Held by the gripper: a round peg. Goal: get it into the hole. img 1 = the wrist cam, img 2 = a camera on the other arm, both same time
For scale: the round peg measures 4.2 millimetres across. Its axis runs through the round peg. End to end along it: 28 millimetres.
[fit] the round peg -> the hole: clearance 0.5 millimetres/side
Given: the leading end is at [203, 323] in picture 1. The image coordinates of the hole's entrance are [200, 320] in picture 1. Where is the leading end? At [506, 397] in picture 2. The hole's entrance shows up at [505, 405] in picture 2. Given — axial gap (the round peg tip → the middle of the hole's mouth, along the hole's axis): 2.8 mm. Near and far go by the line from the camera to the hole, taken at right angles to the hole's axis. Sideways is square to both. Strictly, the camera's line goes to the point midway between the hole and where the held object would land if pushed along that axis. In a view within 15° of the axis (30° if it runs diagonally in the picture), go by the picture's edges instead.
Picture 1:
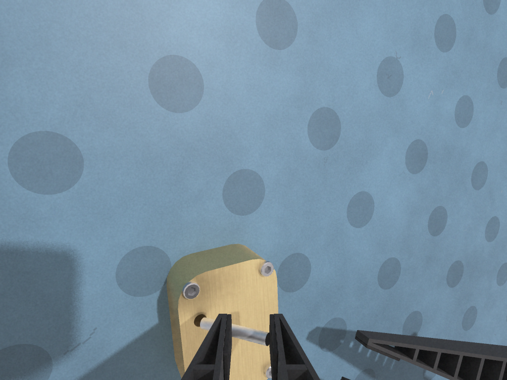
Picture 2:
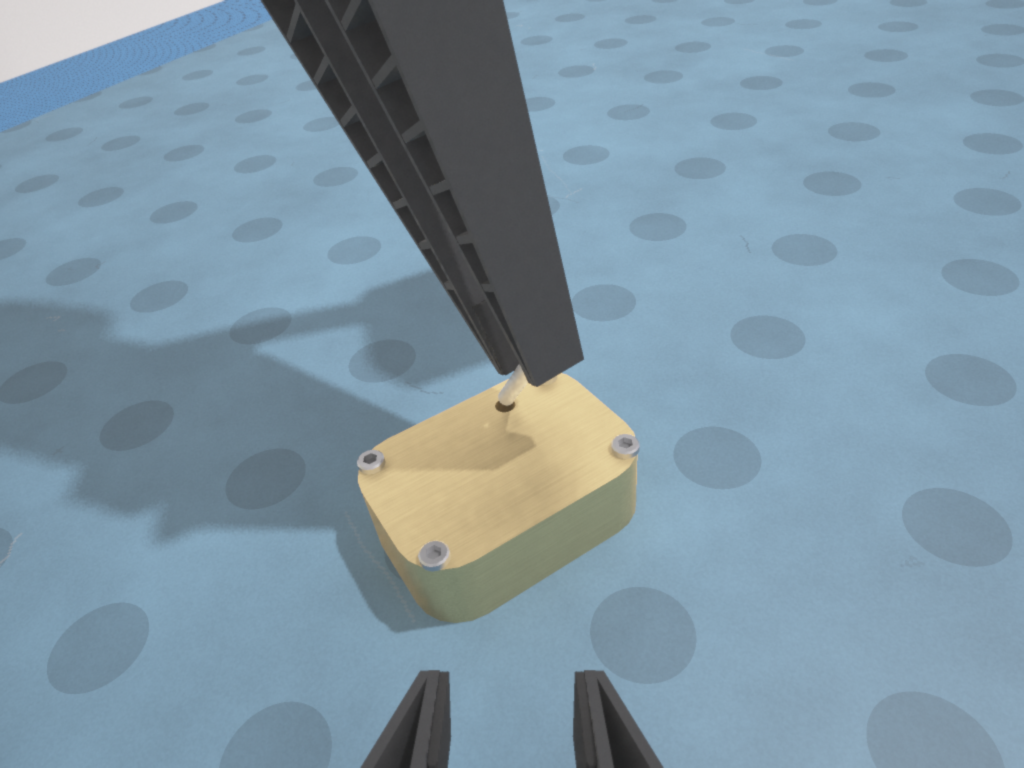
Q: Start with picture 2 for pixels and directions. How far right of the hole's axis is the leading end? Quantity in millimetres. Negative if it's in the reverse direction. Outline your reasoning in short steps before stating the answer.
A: Leading end at [506, 397], hole at [505, 405]
Gap along the axis ≈ 2.8 mm
Pushed straight in, it lands at [507, 405]
Its miss has a component of 2.0 px right
Scale that way ≈ 3.94 px/mm
Offset = 2.0 / 3.94 = 0.5 mm
=> 0.5
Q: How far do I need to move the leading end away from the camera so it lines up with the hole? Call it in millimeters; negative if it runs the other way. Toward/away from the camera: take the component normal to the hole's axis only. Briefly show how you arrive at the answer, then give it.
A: Picture 2: leading end at [506, 397], hole at [505, 405]
Picture 1: leading end at [203, 323], hole at [200, 320]
Let g be the gap along the axis, d the offset away from picture 2's camera, and s the offset to the right in picture 2
s ≈ 0.5 mm
In picture 2 it looks 1.9 mm out along the axis: 0.74 g + 0.68 d = 1.9
In picture 1 it looks 1.5 mm out along the axis: 0.59 g - 0.59 d - 0.55 s = 1.5
Solving: g = 2.8 mm, d = -0.2 mm
=> 0.2
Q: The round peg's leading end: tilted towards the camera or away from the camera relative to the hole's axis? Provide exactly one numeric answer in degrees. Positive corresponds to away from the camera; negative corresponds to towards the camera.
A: 28
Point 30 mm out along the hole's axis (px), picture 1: [230, 372]
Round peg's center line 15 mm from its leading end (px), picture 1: [235, 331]
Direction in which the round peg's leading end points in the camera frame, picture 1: [-0.85, 0.04, 0.52]
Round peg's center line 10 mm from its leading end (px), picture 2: [517, 381]
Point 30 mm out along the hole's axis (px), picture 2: [490, 308]
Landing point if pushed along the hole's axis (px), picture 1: [201, 319]
